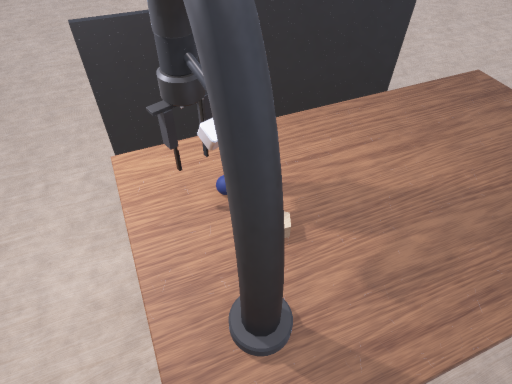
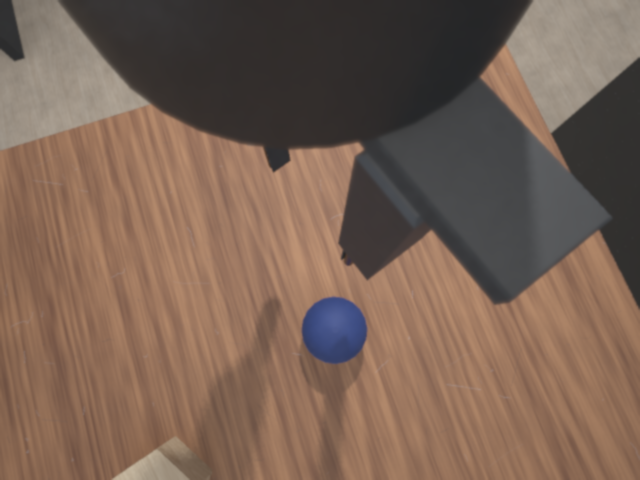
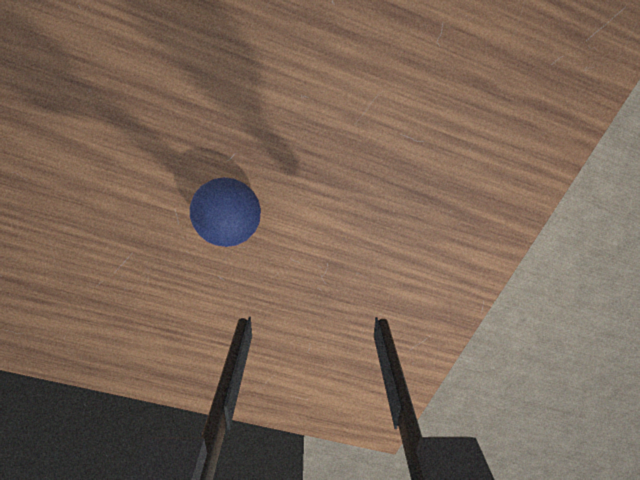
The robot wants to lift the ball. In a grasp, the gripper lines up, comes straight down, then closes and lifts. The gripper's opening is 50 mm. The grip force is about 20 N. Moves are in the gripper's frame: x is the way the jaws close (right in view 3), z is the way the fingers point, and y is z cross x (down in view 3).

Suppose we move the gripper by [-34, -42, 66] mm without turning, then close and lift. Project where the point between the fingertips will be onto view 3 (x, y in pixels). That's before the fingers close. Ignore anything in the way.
[249, 182]

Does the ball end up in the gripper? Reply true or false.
false

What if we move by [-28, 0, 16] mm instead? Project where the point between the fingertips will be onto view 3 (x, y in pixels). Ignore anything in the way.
[250, 303]

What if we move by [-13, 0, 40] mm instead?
[288, 276]

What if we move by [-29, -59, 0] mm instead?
[226, 184]
